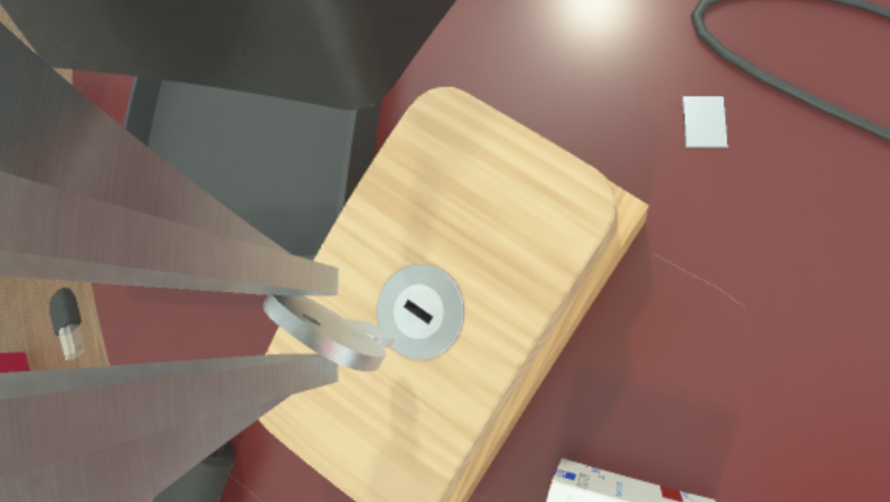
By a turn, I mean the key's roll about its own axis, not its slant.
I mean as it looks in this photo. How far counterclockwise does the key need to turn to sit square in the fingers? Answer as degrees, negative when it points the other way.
31

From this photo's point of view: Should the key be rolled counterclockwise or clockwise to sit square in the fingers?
Counterclockwise
